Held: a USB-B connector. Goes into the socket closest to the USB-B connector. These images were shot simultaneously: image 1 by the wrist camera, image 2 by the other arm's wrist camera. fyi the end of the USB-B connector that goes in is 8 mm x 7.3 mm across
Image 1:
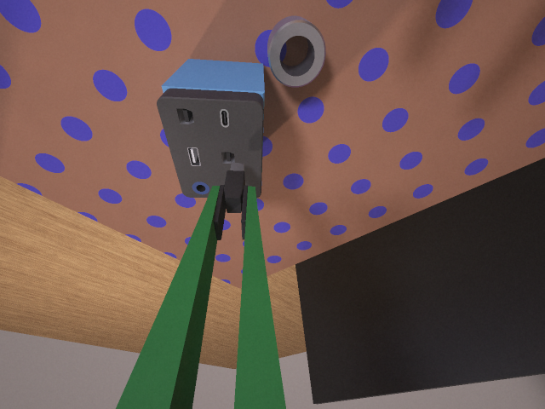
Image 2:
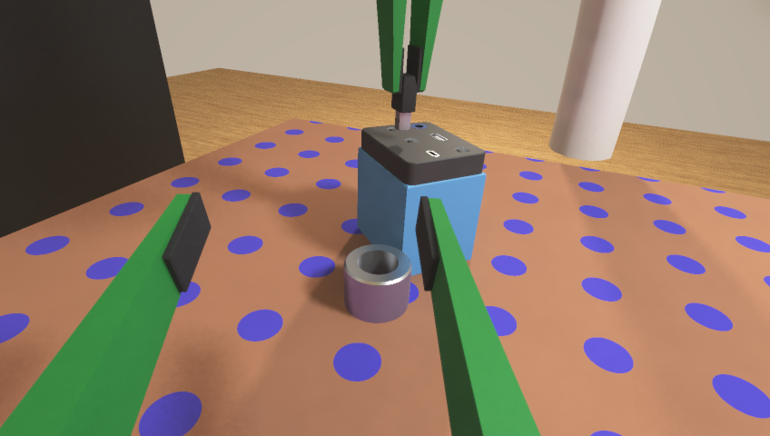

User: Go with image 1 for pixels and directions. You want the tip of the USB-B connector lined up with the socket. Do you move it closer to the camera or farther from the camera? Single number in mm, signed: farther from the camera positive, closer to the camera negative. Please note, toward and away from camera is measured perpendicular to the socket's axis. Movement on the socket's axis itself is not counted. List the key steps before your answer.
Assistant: Image 1: tip at [237, 167], socket at [228, 157]
Image 2: tip at [401, 129], socket at [411, 140]
Let g be the gap along the axis, d the offset away from image 1's camera, and s the offset to the right in image 1
s ≈ 6.7 mm
In image 1 it looks 4.7 mm out along the axis: 0.56 g + 0.83 d - 0.03 s = 4.7
In image 2 it looks 6.6 mm out along the axis: 0.95 g + 0.29 d - 0.11 s = 6.6
Solving: g = 7.5 mm, d = 0.9 mm
Answer: -0.9
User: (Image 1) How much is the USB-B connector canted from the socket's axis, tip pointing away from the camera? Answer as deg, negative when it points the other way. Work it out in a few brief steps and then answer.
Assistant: If it were straight, the USB-B connector would be seen about 36° from end-on
It's seen about 36° from end-on
Its back end leans 36 - 36 = 0°
Answer: 0
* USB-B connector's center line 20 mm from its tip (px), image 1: [235, 189]
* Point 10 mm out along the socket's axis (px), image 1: [226, 167]
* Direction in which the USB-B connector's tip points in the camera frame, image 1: [-0.06, -0.69, 0.73]
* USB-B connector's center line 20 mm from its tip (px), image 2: [403, 96]
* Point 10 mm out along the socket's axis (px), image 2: [412, 125]
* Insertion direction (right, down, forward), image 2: [-0.05, 0.87, 0.49]
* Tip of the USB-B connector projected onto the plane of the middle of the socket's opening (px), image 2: [401, 140]
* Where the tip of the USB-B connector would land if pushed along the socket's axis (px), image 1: [238, 161]
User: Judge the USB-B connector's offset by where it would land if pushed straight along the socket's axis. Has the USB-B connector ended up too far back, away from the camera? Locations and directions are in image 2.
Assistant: No
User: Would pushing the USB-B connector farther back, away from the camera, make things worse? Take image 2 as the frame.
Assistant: No
